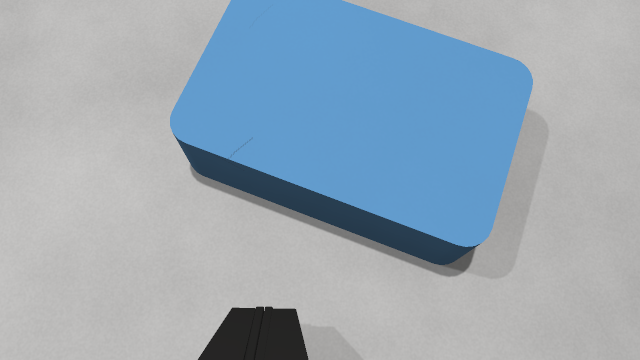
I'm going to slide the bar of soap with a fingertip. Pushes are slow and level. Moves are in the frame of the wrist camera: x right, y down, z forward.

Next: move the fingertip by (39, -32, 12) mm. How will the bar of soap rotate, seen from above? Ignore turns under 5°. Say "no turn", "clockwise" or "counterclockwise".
counterclockwise

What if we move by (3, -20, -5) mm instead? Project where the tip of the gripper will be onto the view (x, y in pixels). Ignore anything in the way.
(275, 244)

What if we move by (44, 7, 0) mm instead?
(445, 355)

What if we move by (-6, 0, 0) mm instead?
(241, 326)
